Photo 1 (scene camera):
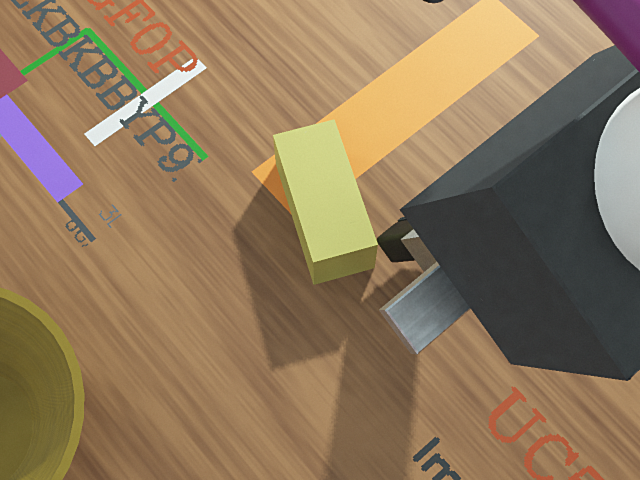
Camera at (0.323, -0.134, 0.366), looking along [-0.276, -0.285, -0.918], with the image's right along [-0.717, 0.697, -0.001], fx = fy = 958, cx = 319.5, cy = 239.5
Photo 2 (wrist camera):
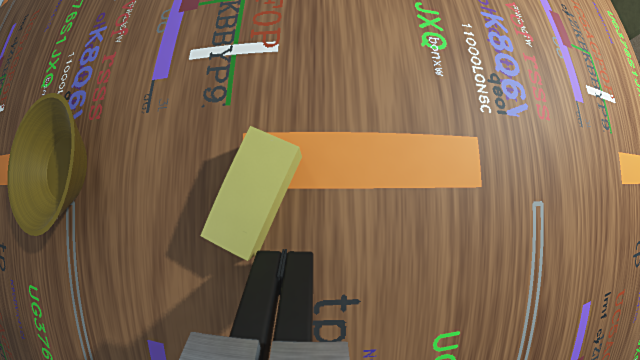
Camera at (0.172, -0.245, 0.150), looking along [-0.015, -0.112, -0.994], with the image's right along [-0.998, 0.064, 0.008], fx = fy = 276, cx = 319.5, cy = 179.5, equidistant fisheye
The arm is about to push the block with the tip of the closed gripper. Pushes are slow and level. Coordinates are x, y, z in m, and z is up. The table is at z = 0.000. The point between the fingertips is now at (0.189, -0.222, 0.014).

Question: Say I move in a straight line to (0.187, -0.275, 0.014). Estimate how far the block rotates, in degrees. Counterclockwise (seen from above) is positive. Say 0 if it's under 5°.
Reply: 13
